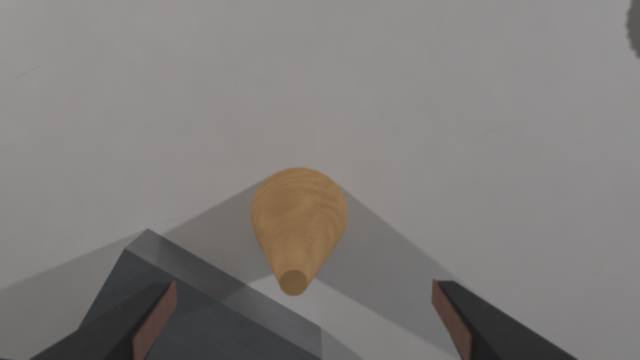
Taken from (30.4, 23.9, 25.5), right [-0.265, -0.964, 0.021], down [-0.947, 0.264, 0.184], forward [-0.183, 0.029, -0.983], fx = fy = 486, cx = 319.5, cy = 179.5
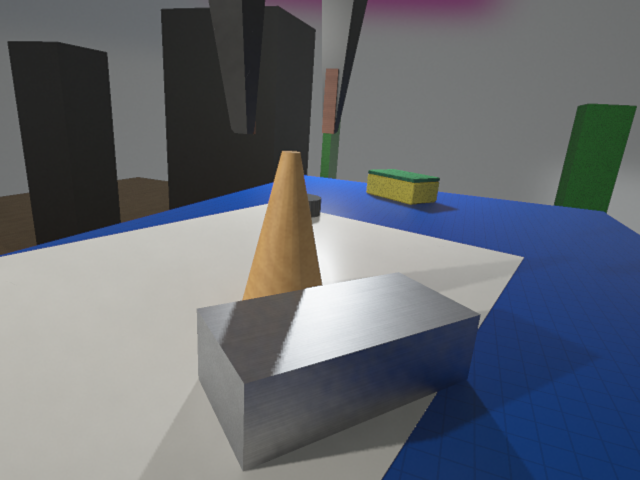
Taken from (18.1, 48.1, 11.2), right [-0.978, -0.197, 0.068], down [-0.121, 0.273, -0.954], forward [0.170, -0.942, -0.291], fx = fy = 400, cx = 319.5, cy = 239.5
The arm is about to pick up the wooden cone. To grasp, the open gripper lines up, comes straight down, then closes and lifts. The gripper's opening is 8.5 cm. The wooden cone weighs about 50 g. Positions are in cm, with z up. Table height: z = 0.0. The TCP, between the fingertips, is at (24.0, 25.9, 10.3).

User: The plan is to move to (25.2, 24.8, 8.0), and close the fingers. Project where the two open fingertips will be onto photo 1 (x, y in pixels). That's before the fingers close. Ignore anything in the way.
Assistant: (209, 230) and (436, 229)

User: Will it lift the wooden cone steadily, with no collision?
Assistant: No.

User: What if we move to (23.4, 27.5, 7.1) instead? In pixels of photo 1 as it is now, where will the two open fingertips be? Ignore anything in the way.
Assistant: (164, 284) and (376, 283)

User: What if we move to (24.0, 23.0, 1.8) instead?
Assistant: (277, 207) and (445, 207)

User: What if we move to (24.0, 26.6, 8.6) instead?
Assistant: (169, 278) and (400, 277)

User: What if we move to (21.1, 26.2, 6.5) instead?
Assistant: (215, 320) and (417, 319)

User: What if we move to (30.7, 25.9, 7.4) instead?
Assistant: (139, 94) and (372, 94)

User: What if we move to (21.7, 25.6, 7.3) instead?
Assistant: (221, 313) and (432, 311)

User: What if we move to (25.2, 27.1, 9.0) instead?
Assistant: (143, 256) and (382, 255)
